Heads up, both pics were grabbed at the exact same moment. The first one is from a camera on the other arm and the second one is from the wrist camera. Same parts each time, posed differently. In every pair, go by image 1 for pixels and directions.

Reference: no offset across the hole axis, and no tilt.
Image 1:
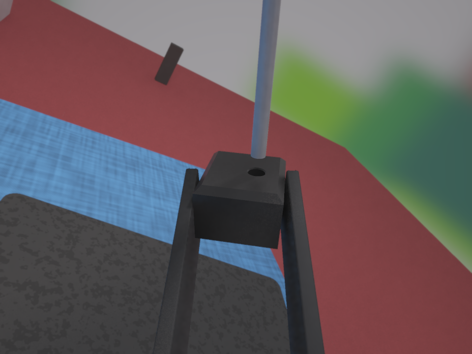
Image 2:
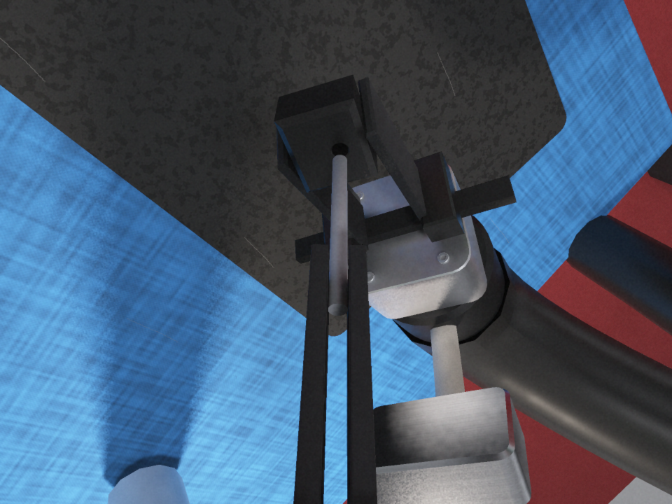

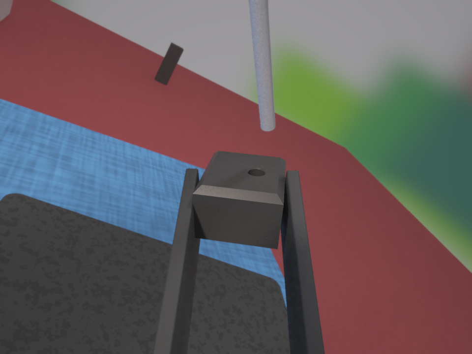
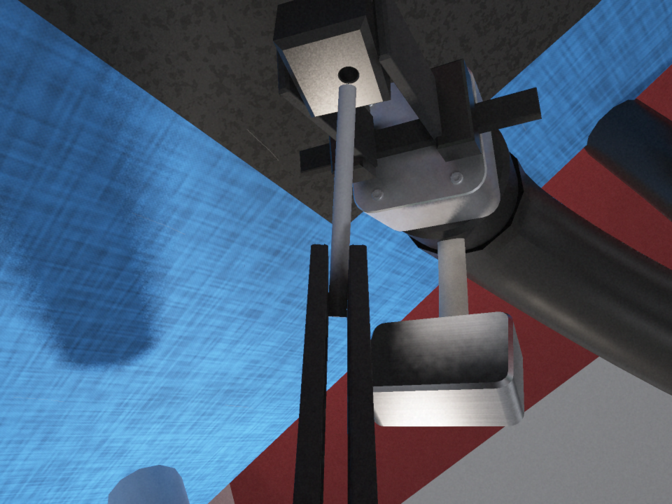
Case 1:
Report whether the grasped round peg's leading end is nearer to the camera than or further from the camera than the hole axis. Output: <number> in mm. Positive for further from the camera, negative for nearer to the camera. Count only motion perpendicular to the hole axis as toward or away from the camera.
6.3
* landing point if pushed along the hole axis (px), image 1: [264, 163]

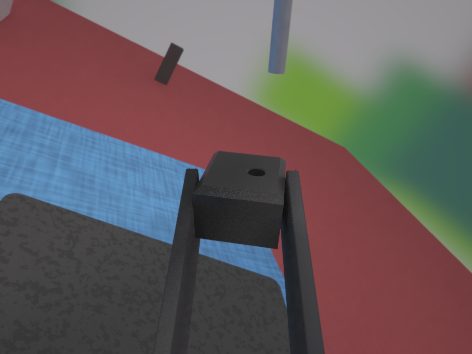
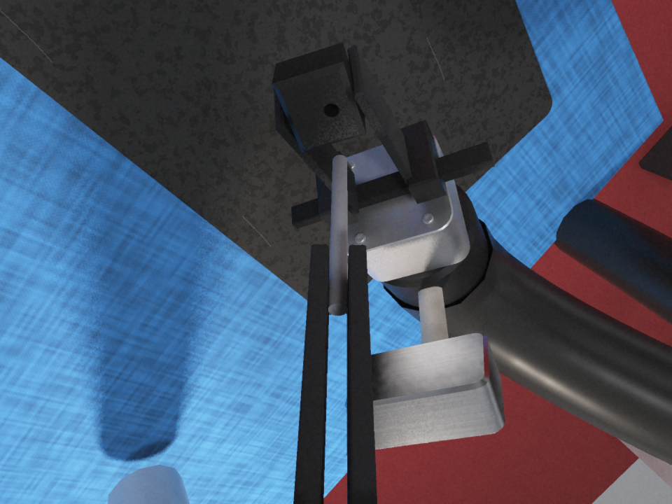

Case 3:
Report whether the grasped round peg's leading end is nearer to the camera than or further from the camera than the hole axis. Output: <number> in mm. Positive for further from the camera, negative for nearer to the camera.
-0.7
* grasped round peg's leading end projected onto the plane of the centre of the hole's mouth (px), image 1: [265, 173]
